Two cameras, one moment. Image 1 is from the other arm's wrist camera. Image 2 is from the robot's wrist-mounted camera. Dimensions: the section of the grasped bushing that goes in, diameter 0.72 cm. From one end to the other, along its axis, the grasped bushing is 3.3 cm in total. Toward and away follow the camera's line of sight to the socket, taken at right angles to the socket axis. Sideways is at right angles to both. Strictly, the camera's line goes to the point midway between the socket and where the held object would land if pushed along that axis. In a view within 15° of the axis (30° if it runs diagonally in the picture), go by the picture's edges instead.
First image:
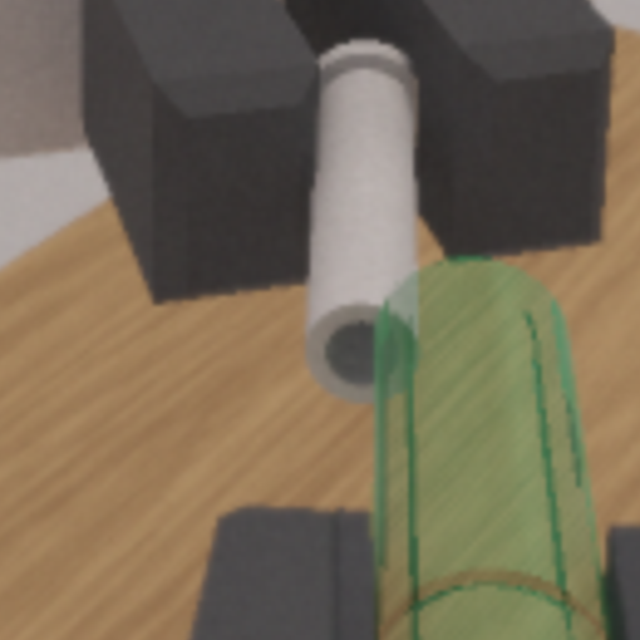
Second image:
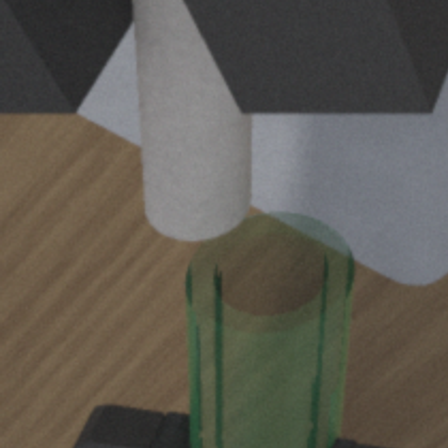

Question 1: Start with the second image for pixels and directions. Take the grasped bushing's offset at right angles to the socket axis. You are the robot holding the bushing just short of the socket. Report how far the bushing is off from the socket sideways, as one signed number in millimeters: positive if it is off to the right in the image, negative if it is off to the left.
-5.0 mm

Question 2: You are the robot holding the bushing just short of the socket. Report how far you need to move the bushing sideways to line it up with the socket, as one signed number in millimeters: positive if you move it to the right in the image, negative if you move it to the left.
+5.0 mm

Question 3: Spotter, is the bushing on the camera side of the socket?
No
